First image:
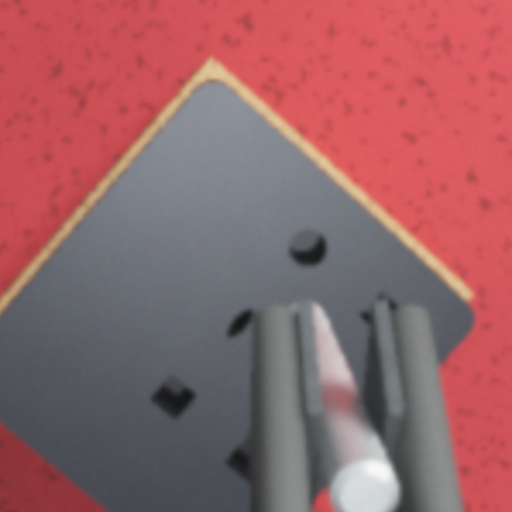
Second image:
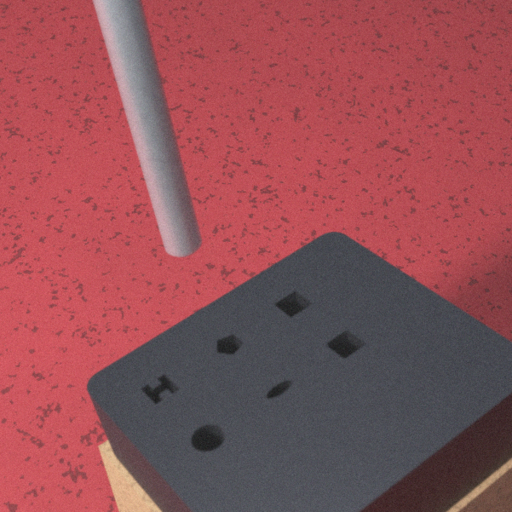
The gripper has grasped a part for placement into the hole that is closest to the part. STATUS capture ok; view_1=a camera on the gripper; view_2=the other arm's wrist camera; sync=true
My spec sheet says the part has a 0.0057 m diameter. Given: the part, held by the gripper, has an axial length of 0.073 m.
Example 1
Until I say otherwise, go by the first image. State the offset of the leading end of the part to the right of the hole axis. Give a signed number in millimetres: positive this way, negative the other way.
-4

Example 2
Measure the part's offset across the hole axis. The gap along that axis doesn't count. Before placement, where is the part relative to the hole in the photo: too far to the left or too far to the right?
It's too far to the left.

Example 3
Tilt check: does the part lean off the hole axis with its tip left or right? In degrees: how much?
0°

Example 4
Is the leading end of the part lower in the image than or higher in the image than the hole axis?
lower

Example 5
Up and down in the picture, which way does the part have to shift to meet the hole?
Up
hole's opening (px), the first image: [308, 248]
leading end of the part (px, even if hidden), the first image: [303, 320]
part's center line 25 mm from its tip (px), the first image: [318, 363]
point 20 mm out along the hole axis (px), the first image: [318, 268]
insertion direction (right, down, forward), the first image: [0.00, -0.22, 0.97]
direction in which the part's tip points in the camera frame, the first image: [0.00, -0.22, 0.97]
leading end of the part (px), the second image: [184, 248]
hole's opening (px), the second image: [208, 437]
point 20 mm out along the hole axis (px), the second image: [185, 362]
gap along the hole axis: 42 mm
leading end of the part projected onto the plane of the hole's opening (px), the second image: [231, 423]
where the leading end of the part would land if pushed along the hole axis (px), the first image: [285, 269]
